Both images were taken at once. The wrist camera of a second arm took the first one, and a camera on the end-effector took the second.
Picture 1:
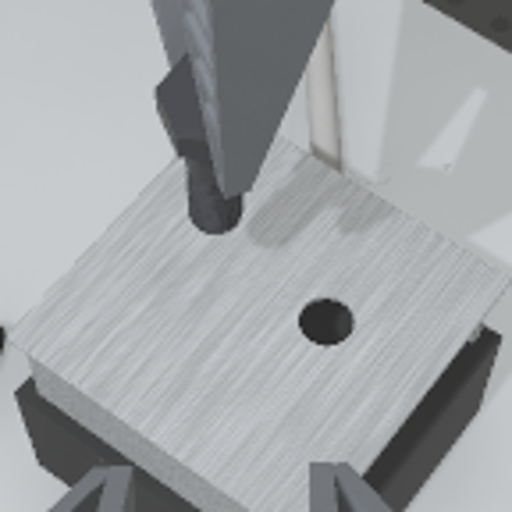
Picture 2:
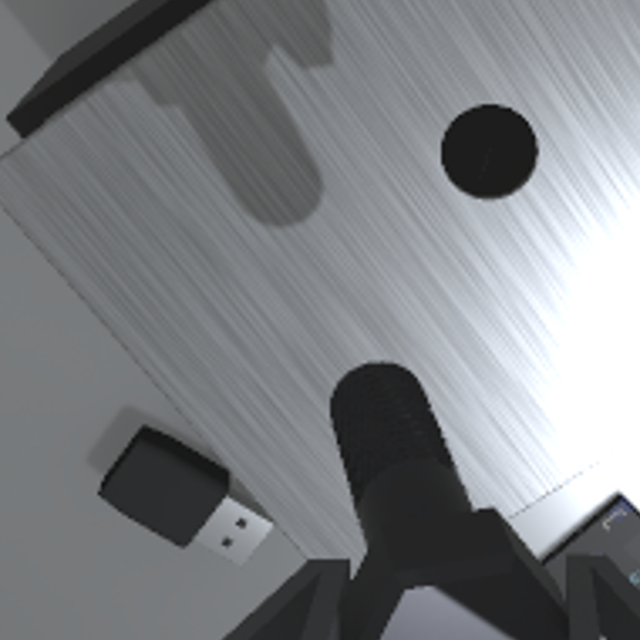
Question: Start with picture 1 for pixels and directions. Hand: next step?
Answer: Swing the held bolt's rear end 8° to the far side, pivoting on its tip. Move the held bolt 25.6 mm right and 7.8 mm to the near side. Then slide it straight in.
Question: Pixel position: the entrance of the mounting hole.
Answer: (326, 320)
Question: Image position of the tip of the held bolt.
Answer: (215, 211)
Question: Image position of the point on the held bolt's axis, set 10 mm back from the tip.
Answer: (215, 191)
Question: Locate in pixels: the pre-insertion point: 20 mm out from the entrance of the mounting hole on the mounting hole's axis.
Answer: (330, 278)
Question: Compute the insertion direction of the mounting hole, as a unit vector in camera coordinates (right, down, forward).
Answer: [-0.03, 0.47, 0.88]
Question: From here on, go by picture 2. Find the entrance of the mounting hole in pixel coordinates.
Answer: (489, 152)
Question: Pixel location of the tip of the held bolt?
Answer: (377, 404)
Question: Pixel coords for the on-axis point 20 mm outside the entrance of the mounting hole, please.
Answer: (502, 194)
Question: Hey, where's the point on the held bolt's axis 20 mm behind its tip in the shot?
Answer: (404, 483)
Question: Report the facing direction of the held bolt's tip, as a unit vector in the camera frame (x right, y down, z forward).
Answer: [-0.24, -0.43, 0.87]
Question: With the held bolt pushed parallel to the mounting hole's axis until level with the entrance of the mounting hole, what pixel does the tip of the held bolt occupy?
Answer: (374, 303)
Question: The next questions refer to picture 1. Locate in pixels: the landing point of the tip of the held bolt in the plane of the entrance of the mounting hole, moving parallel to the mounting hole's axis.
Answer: (219, 289)
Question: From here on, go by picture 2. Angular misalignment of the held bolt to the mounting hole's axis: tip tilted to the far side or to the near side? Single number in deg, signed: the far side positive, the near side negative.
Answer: -3
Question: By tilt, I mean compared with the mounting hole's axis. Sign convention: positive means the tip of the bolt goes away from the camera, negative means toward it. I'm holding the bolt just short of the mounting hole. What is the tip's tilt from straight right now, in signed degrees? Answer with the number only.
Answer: -3
